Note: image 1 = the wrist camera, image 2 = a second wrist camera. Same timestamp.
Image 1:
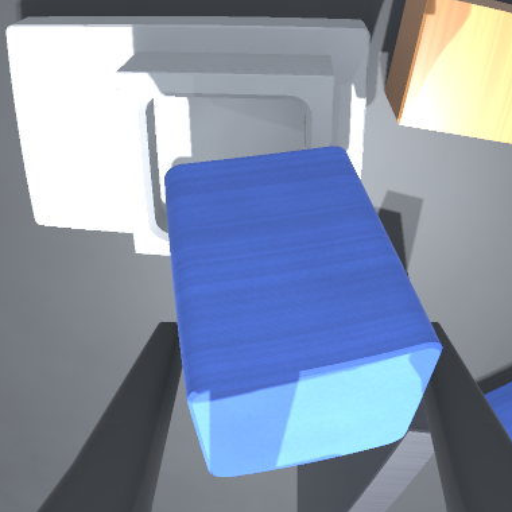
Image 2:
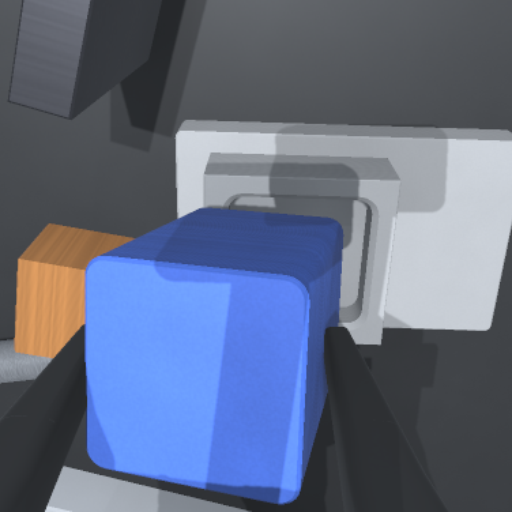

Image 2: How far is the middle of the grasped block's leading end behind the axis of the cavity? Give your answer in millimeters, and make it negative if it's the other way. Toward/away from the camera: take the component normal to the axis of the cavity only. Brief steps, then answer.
Image 2: leading end at (263,287), cavity at (297,265)
Image 1: leading end at (258,220), cavity at (225,174)
Let g be the gap along the axis, d the offset away from image 2's camera, and s the offset to the right in image 2
s ≈ -11.9 mm
In image 2 it looks 6.2 mm out along the axis: 0.49 g + 0.87 d + 0.05 s = 6.2
In image 1 it looks 10.4 mm out along the axis: 0.47 g - 0.84 d + 0.29 s = 10.4
Solving: g = 21.6 mm, d = -4.4 mm
So: -4.4
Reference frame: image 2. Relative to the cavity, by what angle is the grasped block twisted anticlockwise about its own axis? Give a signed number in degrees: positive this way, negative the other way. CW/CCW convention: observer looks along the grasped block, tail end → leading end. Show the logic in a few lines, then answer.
Across its leading end, its midline runs from (193,279) to (337,296)
Matched to the cavity, that would run from (193,278) to (337,298)
So it's rolled about 1° anticlockwise
So: +1
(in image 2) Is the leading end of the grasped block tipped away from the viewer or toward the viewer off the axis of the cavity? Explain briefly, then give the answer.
Leading end at (263,287)
50 mm back along its center line: (211,351)
If it were straight, that would be at (260,400)
The difference has a component of 41.7 px toward the viewer
At about 3.44 px/mm, that's 41.7 / 3.44 = 12.1 mm
Its tail end leans asin(12.1 / 50) = 14° that way, so its leading end points away from the viewer
So: Away
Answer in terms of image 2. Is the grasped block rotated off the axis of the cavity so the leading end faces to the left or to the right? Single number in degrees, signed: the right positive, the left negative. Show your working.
Leading end at (263,287)
50 mm back along its center line: (211,351)
If it were straight, that would be at (260,400)
The difference has a component of 46.9 px to the left
At about 4.23 px/mm, that's 46.9 / 4.23 = 11.1 mm
Its tail end leans asin(11.1 / 50) = 13° that way, so its leading end points to the right
So: +13
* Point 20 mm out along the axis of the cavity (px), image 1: (216,205)
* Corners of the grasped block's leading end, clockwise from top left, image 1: (165,166), (345,144), (333,261), (185,283)
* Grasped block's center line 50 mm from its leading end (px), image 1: (299,370)
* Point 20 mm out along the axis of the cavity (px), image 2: (300,295)
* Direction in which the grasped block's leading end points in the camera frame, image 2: [0.24, -0.12, 0.96]
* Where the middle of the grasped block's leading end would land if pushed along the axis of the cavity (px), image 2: (263,255)
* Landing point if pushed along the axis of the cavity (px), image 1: (263,185)
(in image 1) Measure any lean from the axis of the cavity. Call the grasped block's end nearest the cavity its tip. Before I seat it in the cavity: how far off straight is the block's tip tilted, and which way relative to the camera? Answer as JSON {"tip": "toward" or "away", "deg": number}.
{"tip": "toward", "deg": 11}
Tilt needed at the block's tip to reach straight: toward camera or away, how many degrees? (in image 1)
Away, 11°
